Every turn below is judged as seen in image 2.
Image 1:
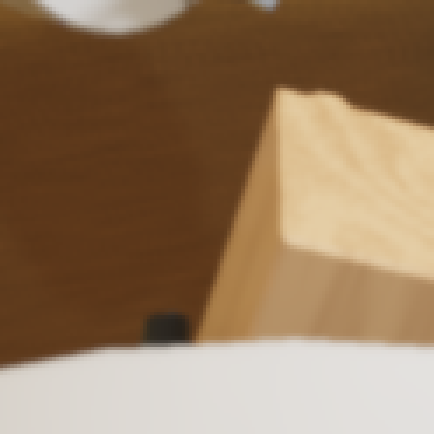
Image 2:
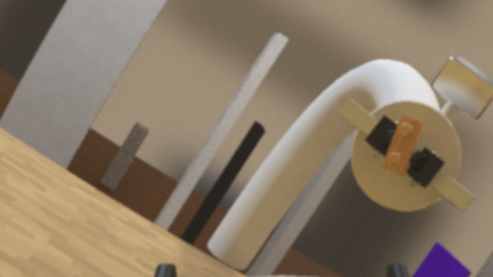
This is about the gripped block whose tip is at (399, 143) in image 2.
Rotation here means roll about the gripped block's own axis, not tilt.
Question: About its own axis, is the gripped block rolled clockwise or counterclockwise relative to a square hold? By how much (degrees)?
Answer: counterclockwise, 17 deg
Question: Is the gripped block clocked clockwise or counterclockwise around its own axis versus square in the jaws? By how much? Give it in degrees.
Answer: counterclockwise, 17 deg
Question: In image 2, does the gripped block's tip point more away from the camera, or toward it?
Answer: toward
